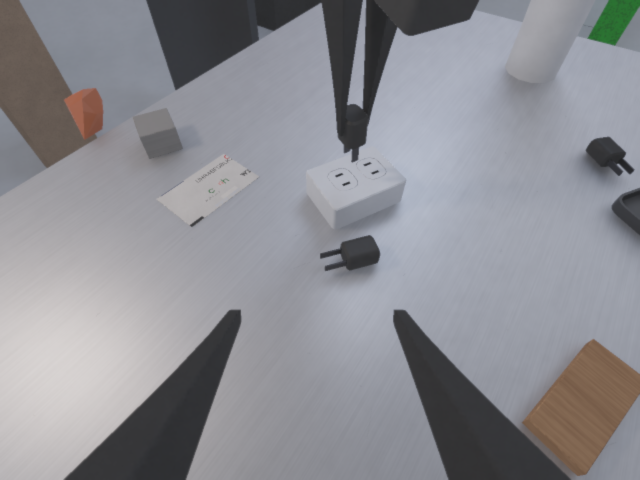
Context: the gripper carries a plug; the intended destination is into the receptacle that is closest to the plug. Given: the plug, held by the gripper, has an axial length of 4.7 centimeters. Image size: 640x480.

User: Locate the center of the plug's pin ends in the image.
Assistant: [350, 156]
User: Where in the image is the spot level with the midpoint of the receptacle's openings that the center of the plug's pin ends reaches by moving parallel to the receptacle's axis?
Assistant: [348, 176]
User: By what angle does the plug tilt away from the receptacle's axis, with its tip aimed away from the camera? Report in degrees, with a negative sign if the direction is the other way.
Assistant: +5
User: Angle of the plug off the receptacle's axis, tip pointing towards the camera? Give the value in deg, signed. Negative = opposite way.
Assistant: -5
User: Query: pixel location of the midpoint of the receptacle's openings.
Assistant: [342, 179]
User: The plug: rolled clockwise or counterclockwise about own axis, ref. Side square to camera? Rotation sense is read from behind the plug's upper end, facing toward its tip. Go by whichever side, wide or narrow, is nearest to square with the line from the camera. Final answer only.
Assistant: Counterclockwise
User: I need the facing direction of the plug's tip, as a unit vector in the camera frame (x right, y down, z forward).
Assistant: [0.04, 0.55, 0.84]
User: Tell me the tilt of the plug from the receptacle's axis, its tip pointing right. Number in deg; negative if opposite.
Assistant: +2
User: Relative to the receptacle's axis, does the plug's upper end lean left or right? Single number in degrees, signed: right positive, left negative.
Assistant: -2
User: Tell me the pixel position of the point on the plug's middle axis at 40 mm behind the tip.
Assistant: [352, 119]
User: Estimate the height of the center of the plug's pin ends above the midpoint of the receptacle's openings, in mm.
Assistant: 23 mm
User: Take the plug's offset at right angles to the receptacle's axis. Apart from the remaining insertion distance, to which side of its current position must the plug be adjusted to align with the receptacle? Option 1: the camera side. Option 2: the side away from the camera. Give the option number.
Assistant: 1
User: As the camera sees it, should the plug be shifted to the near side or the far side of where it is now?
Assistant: the near side
